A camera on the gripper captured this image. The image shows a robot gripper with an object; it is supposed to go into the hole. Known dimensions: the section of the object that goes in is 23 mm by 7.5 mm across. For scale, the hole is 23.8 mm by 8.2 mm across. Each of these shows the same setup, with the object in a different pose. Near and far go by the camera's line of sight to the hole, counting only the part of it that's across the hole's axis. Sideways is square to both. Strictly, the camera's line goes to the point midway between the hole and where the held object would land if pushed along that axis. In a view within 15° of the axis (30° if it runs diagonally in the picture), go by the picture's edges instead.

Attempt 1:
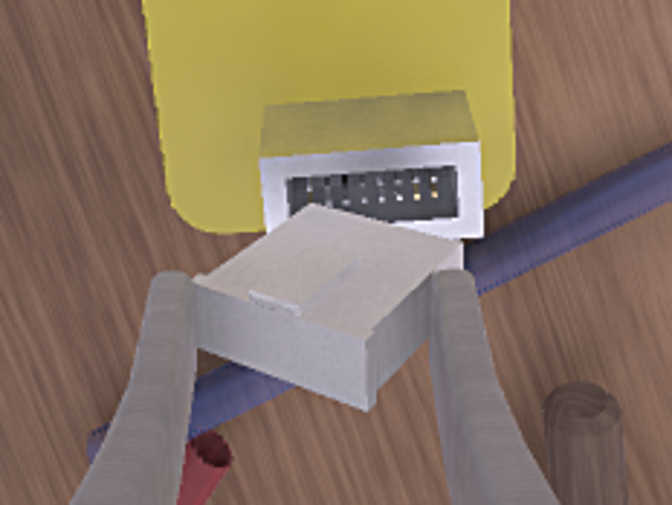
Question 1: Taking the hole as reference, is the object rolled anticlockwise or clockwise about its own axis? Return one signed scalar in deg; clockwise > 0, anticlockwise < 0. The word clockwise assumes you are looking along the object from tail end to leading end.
0
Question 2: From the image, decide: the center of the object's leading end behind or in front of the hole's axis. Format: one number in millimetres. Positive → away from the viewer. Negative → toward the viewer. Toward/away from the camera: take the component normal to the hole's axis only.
2.3

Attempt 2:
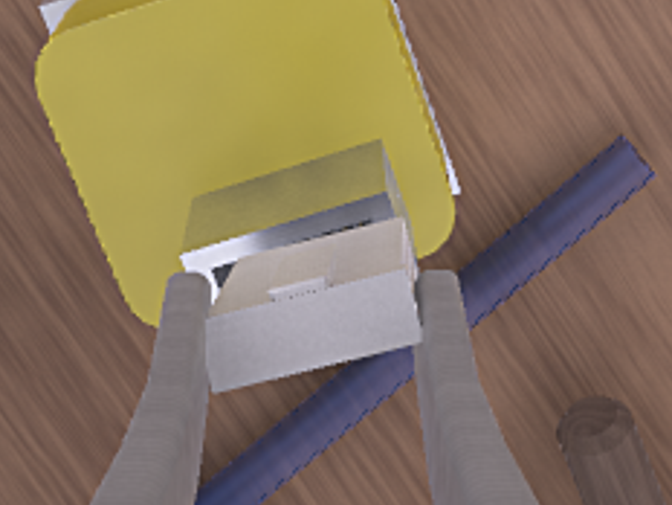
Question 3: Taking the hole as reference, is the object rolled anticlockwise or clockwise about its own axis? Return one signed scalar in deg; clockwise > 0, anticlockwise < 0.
3
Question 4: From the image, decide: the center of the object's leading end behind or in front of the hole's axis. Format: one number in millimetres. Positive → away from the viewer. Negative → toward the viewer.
-4.0

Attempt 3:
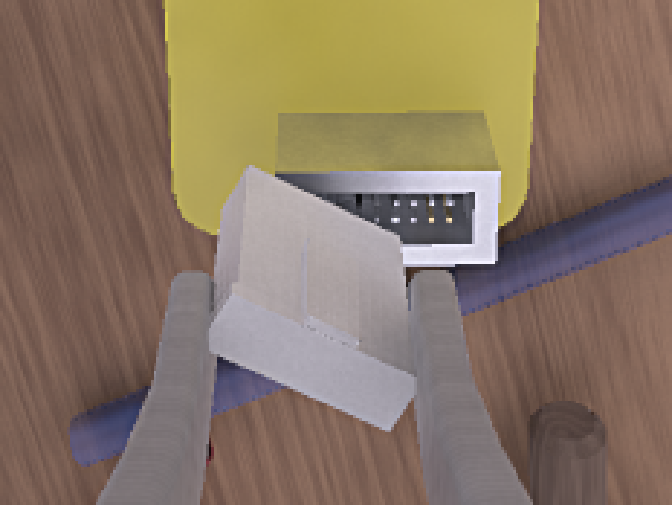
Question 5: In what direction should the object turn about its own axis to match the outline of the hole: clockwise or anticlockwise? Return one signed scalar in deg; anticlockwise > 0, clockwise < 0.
29
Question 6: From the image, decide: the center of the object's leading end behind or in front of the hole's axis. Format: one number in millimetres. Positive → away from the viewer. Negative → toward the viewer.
-2.3

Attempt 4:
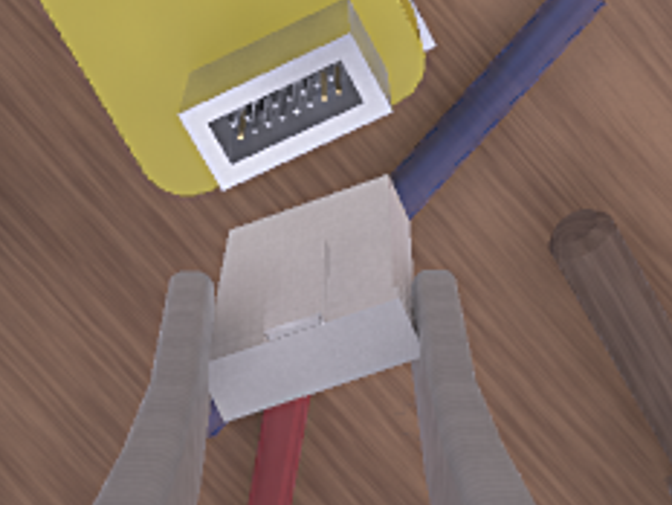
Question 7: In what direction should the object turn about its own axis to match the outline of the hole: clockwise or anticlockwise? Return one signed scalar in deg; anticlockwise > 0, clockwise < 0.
4
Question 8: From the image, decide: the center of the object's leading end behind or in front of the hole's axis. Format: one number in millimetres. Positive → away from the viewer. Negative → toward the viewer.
1.9

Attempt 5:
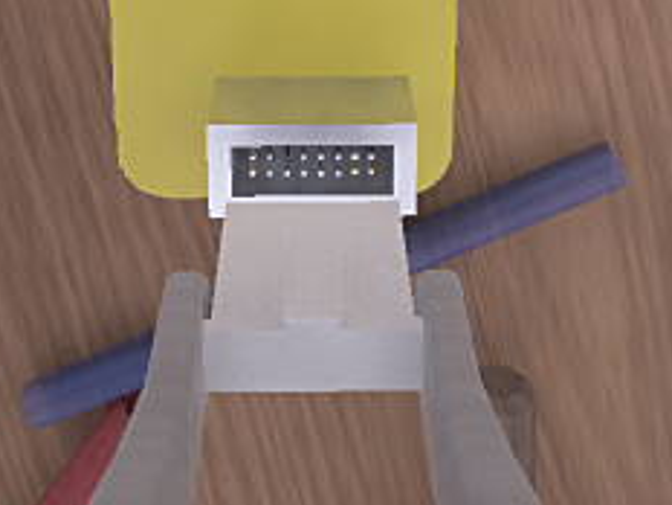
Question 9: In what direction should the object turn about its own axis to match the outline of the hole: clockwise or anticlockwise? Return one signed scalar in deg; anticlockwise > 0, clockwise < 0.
0
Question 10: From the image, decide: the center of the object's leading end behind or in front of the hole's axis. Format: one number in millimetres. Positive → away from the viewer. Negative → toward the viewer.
0.0

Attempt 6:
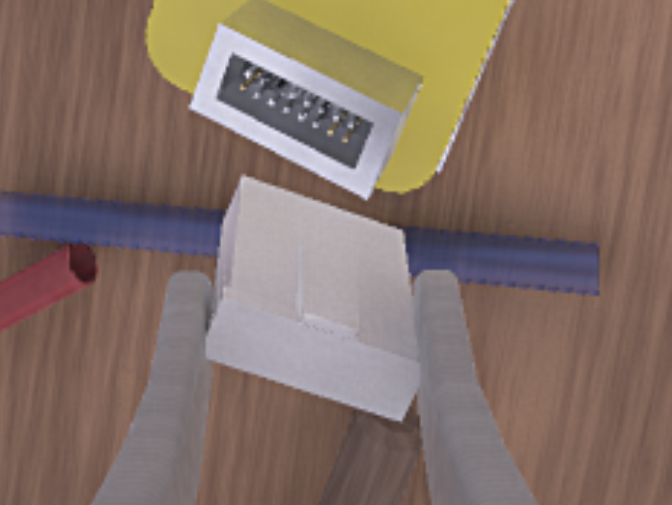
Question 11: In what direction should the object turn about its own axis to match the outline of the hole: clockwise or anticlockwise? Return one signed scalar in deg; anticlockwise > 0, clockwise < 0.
2
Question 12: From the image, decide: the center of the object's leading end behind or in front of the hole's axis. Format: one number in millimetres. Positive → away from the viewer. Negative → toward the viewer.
2.3
